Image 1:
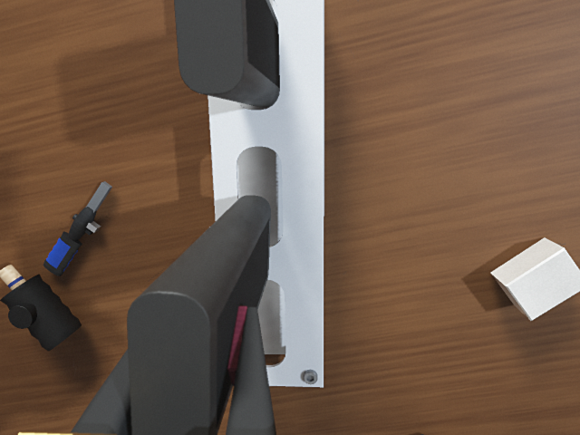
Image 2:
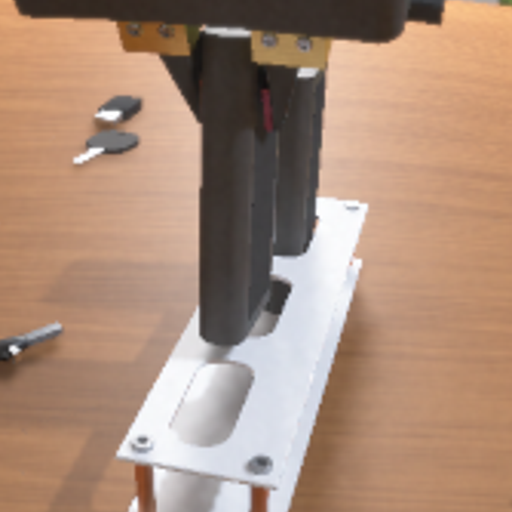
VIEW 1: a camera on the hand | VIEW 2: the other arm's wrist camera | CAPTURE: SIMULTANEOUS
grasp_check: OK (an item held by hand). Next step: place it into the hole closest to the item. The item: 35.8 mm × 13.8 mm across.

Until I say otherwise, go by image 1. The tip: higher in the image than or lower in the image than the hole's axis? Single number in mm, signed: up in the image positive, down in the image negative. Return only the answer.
-15.7
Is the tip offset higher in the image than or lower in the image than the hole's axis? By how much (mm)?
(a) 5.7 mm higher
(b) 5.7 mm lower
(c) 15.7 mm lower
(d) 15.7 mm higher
c
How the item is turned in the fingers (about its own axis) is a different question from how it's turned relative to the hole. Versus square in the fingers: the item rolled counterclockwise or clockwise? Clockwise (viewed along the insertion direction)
clockwise
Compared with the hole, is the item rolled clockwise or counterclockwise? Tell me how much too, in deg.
4° clockwise
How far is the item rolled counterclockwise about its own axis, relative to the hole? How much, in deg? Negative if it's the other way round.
-4
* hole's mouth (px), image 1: (260, 198)
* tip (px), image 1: (251, 242)
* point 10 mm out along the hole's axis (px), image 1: (256, 203)
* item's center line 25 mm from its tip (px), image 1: (239, 264)
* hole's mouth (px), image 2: (257, 303)
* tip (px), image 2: (236, 314)
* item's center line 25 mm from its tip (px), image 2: (238, 240)
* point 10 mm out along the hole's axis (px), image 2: (258, 276)
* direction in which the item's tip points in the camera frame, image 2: [-0.06, 0.79, 0.61]
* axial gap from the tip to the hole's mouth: 4.8 mm
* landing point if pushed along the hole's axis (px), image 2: (236, 327)
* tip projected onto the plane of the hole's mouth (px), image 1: (253, 238)
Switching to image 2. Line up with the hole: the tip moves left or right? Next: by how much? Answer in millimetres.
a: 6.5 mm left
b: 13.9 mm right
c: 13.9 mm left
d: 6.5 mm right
d
